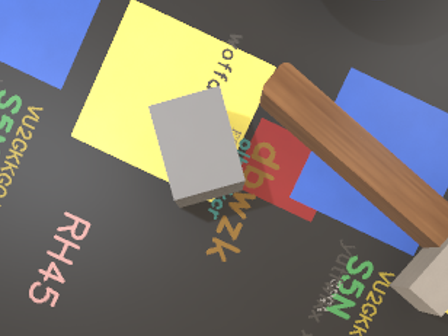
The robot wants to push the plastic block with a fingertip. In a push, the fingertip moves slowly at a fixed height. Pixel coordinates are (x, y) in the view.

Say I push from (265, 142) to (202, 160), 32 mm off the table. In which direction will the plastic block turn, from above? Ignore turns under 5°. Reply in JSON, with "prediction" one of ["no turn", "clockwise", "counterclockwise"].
{"prediction": "clockwise"}
